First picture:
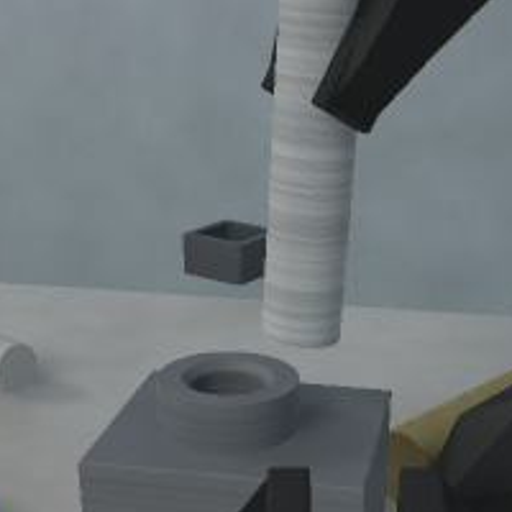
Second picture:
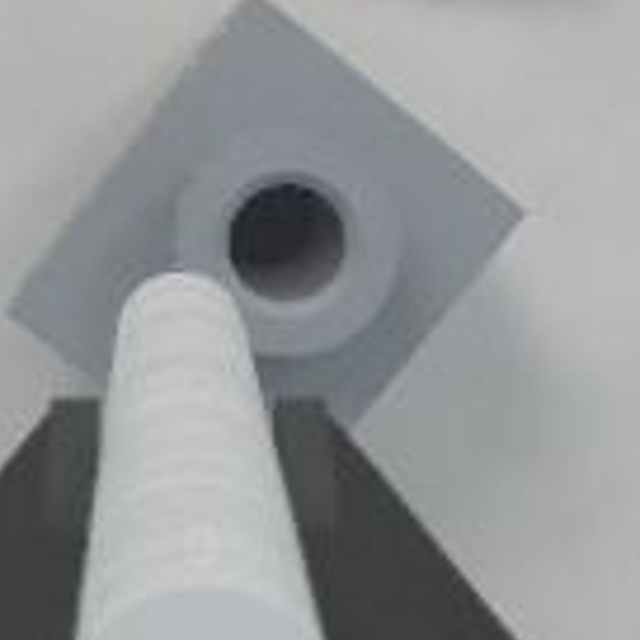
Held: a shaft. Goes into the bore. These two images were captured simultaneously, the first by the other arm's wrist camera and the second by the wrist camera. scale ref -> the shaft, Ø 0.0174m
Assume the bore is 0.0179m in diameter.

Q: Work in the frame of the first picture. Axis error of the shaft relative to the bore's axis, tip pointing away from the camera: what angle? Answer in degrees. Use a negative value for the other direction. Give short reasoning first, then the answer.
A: If it were straight, the shaft would be seen about 70° from end-on
It's seen about 71° from end-on
Its back end leans 71 - 70 = 1° further from the camera, so its tip points nearer to the camera
Answer: -1

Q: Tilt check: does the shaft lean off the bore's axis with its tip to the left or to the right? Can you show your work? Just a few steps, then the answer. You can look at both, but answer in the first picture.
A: Tip at (300, 335)
50 mm back along its center line: (316, 103)
If it were straight, that would be at (305, 103)
The difference has a component of 11.6 px to the right
At about 4.92 px/mm, that's 11.6 / 4.92 = 2.4 mm
Its back end leans asin(2.4 / 50) = 3° that way, so its tip points to the left
Answer: left

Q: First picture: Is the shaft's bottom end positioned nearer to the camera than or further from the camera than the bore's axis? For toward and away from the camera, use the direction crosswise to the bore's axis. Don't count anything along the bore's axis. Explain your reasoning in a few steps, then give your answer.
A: Tip at (300, 335), bore at (228, 376)
Gap along the axis ≈ 14.1 mm
Pushed straight in, it lands at (299, 394)
Its miss has a component of 16.8 px nearer to the camera
Scale that way ≈ 1.67 px/mm
Offset = 16.8 / 1.67 = 10.1 mm
Answer: nearer

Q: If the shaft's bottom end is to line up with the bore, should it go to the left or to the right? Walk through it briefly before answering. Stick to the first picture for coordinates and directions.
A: Tip at (300, 335), bore at (228, 376)
Gap along the axis ≈ 14.1 mm
Pushed straight in, it lands at (299, 394)
Its miss has a component of 71.6 px to the right
Scale that way ≈ 4.33 px/mm
Offset = 71.6 / 4.33 = 16.5 mm
Answer: left
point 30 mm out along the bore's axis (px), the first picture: (226, 252)
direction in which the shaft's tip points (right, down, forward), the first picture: [-0.07, 0.90, 0.42]
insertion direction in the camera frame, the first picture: [-0.02, 0.90, 0.43]
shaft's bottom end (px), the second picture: (180, 333)
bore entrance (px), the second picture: (288, 245)
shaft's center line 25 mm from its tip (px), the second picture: (183, 383)
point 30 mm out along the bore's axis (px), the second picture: (313, 276)
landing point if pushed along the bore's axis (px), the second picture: (178, 315)

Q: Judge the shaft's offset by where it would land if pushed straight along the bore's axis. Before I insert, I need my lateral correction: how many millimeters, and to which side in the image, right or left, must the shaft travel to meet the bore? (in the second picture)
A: 16.3 mm, right

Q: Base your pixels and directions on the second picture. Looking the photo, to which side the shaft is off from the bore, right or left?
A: Left
